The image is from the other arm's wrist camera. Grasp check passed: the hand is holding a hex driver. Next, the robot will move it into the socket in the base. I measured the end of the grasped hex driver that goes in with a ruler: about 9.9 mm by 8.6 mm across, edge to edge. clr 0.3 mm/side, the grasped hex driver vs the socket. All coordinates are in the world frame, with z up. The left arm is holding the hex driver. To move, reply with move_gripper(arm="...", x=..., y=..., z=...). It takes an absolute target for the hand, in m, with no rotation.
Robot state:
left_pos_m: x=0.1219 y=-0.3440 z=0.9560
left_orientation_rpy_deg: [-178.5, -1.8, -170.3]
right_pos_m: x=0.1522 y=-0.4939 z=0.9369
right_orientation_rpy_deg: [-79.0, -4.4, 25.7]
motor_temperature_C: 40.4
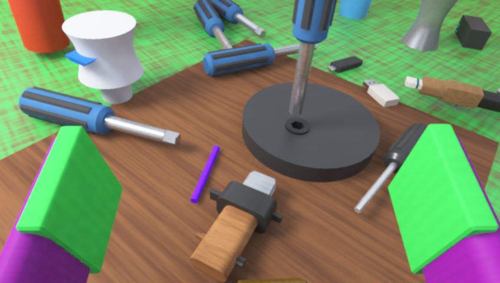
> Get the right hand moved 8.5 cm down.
move_gripper(arm="right", x=0.1522, y=-0.4939, z=0.8519)
